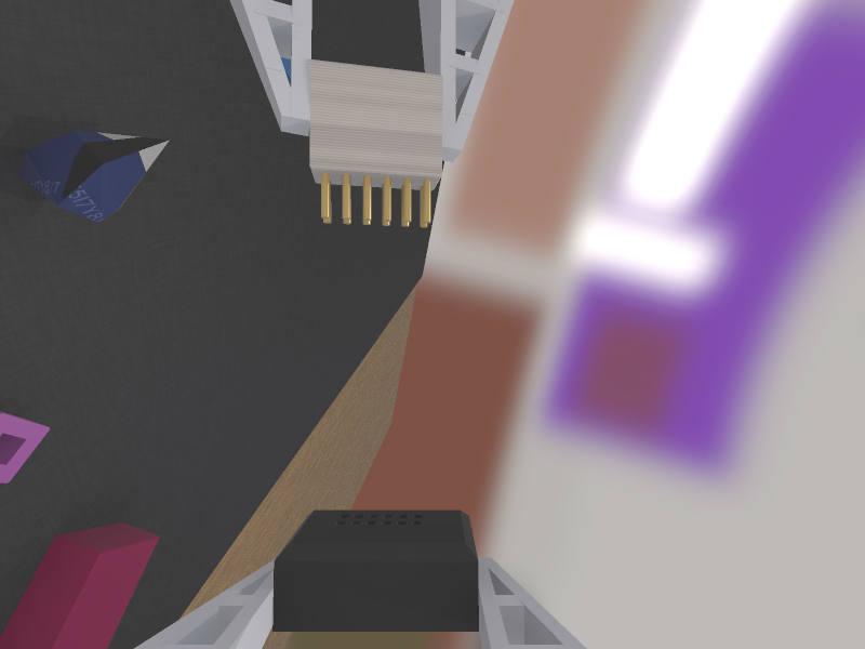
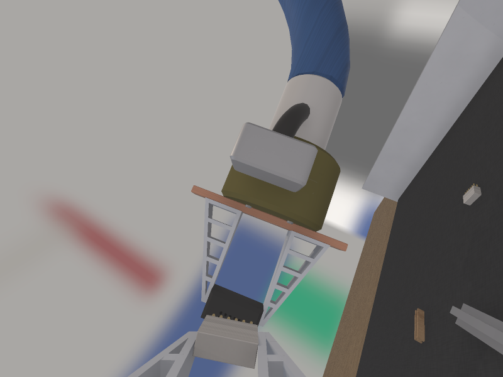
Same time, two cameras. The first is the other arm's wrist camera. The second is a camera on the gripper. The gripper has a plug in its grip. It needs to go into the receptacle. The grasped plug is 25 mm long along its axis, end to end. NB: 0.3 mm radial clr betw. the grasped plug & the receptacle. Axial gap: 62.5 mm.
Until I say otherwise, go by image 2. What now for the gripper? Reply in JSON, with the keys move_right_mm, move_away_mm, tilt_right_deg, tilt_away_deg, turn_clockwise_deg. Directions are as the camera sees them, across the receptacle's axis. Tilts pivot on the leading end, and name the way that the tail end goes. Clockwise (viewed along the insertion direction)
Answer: {"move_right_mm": -0.5, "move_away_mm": 25.6, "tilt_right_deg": 0, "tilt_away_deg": 4, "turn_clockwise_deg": 11}
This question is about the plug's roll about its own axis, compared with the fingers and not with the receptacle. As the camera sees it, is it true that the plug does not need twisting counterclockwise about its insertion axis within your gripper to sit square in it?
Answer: No
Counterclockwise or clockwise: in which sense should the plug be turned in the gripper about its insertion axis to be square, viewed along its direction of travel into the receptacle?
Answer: Counterclockwise
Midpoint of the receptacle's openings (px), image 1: (380, 519)
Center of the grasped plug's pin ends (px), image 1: (377, 222)
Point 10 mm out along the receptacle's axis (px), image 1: (380, 475)
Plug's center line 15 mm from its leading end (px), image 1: (377, 137)
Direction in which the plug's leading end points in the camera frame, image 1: [0.00, 1.00, 0.02]
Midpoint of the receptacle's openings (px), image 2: (231, 320)
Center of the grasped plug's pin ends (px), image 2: (231, 323)
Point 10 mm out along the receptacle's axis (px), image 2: (229, 326)
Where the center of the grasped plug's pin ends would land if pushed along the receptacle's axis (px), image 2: (241, 284)
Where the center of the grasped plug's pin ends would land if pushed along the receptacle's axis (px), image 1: (374, 584)
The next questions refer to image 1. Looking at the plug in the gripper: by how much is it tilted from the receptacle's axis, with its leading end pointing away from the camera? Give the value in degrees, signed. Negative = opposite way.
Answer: 4
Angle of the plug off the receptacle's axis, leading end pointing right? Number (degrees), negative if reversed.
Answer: 0
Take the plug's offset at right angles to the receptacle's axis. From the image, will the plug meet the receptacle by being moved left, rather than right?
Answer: No
